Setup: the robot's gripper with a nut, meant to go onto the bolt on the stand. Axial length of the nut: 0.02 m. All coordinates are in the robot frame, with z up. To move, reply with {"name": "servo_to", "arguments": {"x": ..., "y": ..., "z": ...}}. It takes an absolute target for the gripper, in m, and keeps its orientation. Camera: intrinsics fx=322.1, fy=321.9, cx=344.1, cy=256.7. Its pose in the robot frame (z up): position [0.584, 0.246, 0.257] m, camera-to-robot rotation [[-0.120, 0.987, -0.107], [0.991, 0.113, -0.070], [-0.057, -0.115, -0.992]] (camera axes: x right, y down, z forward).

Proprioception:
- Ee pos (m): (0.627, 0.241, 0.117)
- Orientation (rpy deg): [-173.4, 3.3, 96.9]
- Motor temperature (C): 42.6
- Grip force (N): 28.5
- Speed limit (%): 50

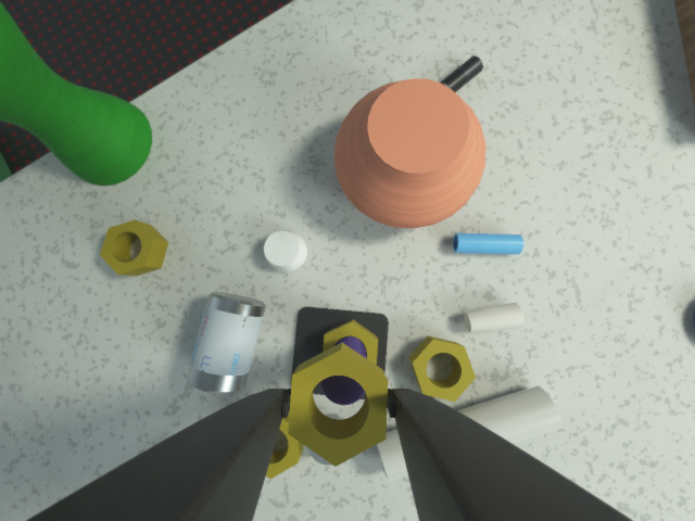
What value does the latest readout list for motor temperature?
42.6 C
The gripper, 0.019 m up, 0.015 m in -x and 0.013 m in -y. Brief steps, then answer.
Now at (0.627, 0.241, 0.117)
Move by (-0.015, -0.013, 0.019)
x: 0.627 - 0.015 = 0.612
y: 0.241 - 0.013 = 0.228
z: 0.117 + 0.019 = 0.136
So: {"name": "servo_to", "arguments": {"x": 0.612, "y": 0.228, "z": 0.136}}
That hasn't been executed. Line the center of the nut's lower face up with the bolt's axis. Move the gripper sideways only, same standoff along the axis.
{"name": "servo_to", "arguments": {"x": 0.624, "y": 0.242, "z": 0.117}}
